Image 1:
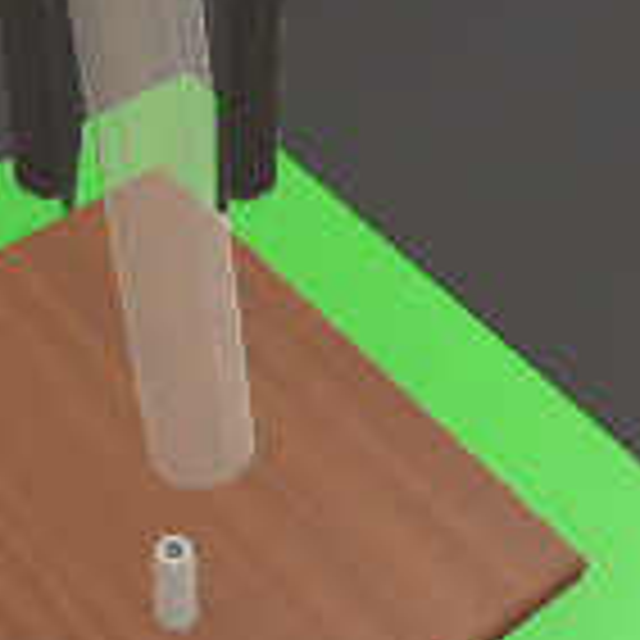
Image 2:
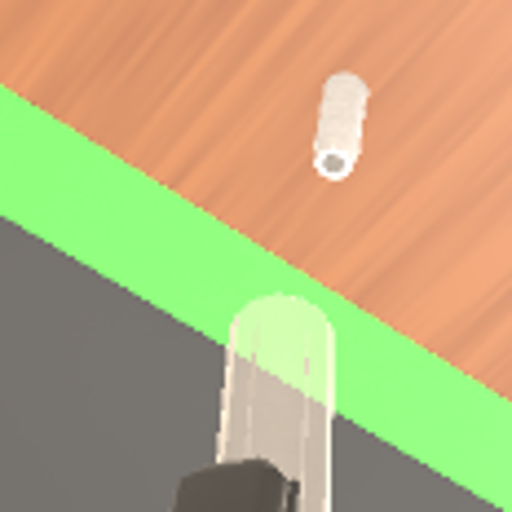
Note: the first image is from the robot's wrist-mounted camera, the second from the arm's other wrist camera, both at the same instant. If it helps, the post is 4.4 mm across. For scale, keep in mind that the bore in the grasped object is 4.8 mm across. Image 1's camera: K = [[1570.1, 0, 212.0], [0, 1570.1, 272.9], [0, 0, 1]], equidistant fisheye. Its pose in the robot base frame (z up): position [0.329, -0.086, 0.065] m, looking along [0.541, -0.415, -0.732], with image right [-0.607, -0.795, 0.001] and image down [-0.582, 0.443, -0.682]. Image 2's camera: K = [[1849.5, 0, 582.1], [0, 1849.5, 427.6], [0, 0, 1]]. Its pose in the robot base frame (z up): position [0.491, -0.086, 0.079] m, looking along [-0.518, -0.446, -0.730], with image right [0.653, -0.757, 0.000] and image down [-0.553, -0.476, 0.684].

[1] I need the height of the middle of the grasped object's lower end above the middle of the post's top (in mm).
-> 21.1
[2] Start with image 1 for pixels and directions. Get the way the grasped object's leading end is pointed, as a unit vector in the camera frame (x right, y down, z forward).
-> [0.10, 0.76, 0.64]
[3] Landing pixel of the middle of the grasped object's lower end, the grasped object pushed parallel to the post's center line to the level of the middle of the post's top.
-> (203, 579)
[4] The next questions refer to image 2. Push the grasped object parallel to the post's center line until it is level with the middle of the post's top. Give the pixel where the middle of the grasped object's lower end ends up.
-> (307, 194)
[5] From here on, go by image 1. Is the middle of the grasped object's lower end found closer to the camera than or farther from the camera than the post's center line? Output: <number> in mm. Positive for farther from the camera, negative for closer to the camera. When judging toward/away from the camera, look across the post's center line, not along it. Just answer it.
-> -3.6
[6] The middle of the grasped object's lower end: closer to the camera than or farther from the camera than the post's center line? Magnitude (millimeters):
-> 3.6 mm closer
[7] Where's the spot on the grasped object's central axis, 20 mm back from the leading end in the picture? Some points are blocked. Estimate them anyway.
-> (176, 277)
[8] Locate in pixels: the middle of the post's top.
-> (173, 549)
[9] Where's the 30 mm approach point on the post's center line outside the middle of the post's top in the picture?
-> (167, 355)
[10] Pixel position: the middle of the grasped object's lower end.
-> (202, 452)
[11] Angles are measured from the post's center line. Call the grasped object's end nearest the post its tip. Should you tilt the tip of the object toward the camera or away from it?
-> away
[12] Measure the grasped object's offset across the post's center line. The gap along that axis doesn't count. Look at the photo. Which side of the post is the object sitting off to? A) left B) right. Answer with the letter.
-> B
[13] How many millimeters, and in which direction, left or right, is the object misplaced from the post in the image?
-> 2.9 mm, right
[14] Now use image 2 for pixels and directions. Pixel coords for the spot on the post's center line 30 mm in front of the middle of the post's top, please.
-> (298, 372)
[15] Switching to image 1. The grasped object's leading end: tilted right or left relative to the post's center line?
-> Right
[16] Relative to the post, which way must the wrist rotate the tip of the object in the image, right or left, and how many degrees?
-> Left, 6 degrees
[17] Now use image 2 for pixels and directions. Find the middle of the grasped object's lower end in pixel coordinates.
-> (281, 336)
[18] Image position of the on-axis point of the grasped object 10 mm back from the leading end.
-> (278, 401)
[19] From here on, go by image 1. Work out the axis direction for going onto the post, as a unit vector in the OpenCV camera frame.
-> [0.00, 0.68, 0.73]
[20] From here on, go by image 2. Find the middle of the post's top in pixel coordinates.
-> (333, 163)
